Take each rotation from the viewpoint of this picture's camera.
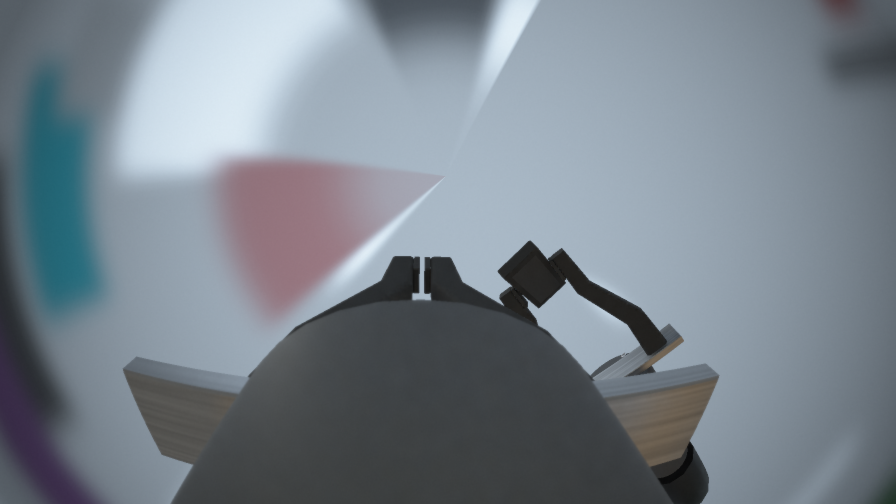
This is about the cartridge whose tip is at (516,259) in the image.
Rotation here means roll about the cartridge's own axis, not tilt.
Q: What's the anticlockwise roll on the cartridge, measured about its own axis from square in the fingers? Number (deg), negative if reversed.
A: +9
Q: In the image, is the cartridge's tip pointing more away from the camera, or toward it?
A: toward
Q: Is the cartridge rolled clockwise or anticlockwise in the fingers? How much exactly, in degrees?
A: anticlockwise, 9°
